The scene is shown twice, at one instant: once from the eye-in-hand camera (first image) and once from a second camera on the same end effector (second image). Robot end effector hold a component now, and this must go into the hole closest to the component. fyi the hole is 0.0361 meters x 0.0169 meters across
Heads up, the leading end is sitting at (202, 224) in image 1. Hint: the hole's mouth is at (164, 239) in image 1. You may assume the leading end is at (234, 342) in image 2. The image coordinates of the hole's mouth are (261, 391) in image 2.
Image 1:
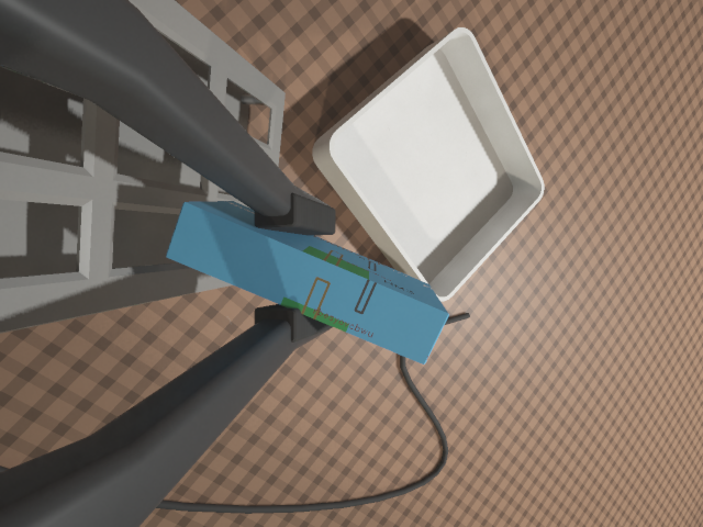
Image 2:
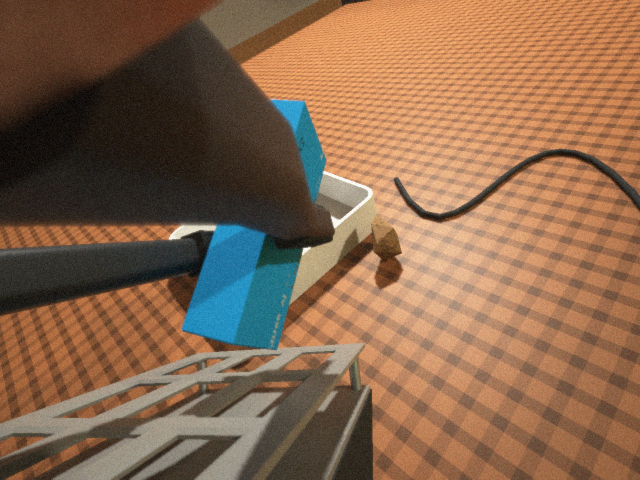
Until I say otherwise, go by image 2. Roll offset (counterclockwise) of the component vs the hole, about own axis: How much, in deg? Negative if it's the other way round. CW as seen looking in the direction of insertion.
2
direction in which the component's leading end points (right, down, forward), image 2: [-0.24, 0.93, -0.28]
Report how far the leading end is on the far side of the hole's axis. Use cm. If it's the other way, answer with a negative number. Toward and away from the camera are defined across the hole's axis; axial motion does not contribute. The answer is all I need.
0.15
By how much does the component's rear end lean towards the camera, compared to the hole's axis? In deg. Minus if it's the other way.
-5
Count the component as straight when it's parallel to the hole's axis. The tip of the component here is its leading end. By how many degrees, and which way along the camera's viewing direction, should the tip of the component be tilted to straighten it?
5° away from the camera
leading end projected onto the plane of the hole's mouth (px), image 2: (238, 394)
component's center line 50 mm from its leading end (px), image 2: (277, 196)
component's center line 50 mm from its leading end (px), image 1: (351, 287)
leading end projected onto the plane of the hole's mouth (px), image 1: (161, 219)
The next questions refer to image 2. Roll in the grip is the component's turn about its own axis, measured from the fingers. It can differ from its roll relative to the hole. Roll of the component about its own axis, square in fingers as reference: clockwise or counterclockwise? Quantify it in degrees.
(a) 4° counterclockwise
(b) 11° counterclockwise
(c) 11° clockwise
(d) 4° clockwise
b
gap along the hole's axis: 1.54 cm
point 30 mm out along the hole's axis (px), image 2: (252, 292)
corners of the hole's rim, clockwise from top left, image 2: (201, 414), (261, 376), (306, 374), (261, 414)
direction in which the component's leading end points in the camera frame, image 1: [-0.92, -0.39, -0.03]
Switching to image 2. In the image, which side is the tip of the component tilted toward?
Left
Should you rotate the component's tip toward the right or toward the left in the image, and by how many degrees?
Toward the right, 21°
